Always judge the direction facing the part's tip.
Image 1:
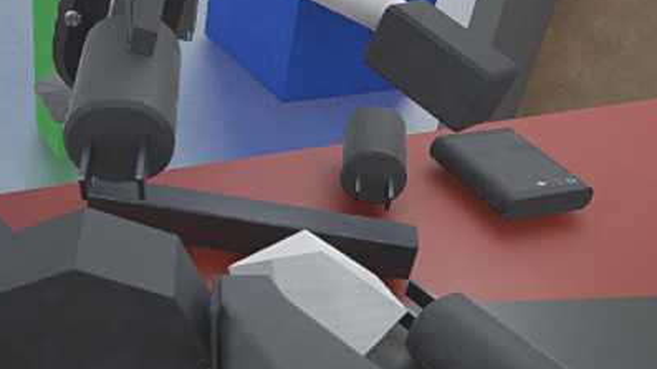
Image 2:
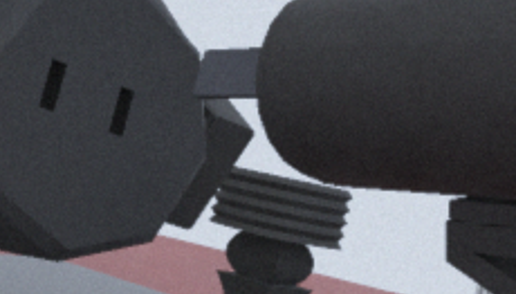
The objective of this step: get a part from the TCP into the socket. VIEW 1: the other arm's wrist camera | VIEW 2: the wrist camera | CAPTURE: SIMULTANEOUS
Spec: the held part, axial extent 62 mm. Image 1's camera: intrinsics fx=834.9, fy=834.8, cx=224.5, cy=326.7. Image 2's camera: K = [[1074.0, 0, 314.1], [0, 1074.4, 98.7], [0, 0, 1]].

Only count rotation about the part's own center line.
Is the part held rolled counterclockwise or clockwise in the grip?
counterclockwise
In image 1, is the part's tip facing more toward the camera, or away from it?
toward
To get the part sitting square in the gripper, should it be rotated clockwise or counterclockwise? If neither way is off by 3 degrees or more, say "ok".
clockwise
